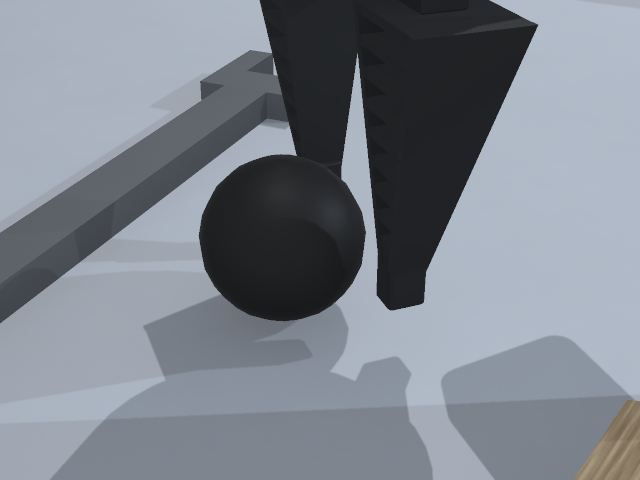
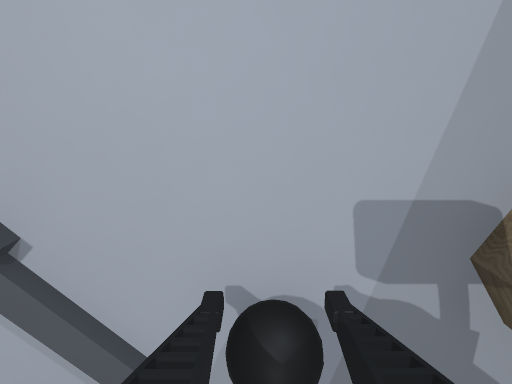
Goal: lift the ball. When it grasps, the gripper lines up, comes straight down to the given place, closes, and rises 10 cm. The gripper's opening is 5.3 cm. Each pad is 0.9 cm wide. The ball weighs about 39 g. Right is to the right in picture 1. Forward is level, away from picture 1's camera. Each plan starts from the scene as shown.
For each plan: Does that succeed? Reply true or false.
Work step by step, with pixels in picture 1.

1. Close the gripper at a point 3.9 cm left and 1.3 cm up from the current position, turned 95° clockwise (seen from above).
Open fingertips: [144, 223] and [313, 201]
Their height above the table: 2.9 cm
Way in: a finger hits the ball at [319, 166].
Answer: false

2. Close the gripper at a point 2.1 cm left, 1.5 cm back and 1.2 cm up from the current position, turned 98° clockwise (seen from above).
Open fingertips: [198, 247] and [374, 228]
Their height above the table: 2.9 cm
Way in: clear.
The fingers overlap it by 2.1 cm from their tips.
Width at the pads: 4.8 cm
Once gripped, the pads press on it about 10° from head-on.
Weight: about 39 g
Center of mass: [282, 238], 0.7 cm horizontally from the middle of where it's gripped
The pads can hold that.
Answer: true

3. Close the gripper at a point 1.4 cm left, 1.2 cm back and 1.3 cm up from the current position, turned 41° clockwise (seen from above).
Open fingertips: [280, 273] and [342, 192]
Their height above the table: 2.9 cm
Way in: clear.
The fingers overlap it by 2.0 cm from their tips.
Width at the pads: 4.7 cm
Once gripped, the pads press on it about 15° from head-on.
Weight: about 39 g
Center of mass: [282, 238], 1.0 cm horizontally from the middle of where it's gripped
The pads can hold that.
Answer: true
